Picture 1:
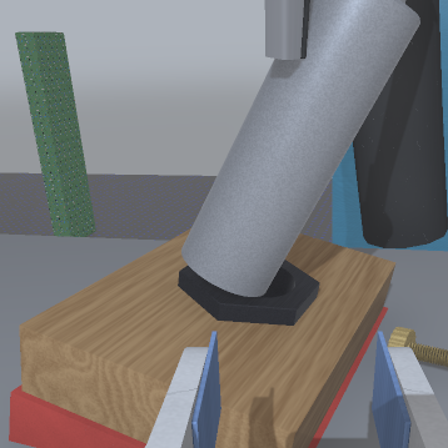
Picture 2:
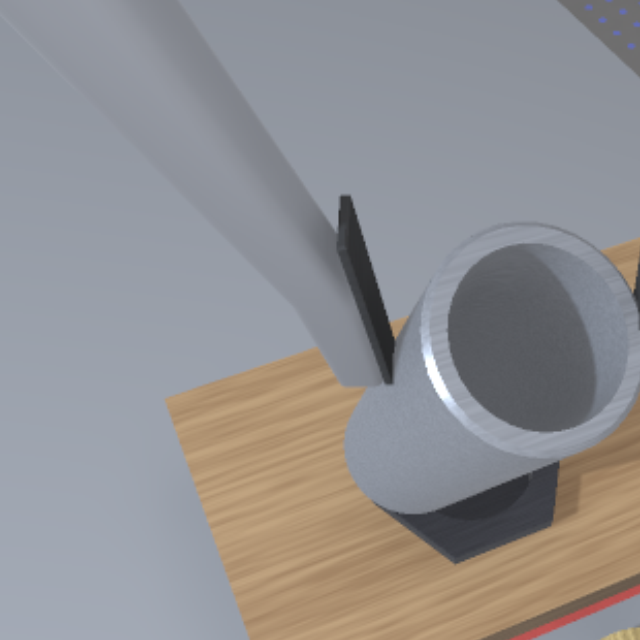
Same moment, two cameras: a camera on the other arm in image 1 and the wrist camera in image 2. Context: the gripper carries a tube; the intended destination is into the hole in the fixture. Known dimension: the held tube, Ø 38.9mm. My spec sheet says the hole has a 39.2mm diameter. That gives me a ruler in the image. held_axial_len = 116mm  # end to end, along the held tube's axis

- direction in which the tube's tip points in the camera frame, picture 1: [-0.47, 0.79, 0.38]
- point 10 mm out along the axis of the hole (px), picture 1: (255, 255)
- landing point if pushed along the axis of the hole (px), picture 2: (413, 456)
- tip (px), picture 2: (412, 447)
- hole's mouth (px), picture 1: (251, 276)
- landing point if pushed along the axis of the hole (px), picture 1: (222, 284)
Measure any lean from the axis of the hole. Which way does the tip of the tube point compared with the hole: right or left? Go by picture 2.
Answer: Left
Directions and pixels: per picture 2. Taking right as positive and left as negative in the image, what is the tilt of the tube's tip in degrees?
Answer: -13°
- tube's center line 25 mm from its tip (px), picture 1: (252, 217)
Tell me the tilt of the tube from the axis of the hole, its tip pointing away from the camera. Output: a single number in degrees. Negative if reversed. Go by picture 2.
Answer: 13
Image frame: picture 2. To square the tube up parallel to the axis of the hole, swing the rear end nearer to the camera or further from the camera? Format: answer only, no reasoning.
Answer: further
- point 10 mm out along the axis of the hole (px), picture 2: (469, 445)
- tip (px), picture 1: (224, 268)
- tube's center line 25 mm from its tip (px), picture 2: (429, 432)
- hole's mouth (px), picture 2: (469, 457)
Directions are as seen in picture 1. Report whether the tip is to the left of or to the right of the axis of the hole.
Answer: left
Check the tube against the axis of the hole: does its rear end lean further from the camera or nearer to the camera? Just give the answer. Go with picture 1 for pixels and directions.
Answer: further
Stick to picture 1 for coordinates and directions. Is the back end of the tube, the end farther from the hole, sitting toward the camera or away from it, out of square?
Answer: Away from it
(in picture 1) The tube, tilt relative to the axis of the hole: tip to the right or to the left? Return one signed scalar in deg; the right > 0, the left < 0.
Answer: -18
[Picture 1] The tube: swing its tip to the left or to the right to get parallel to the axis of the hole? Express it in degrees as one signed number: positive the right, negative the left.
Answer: 18
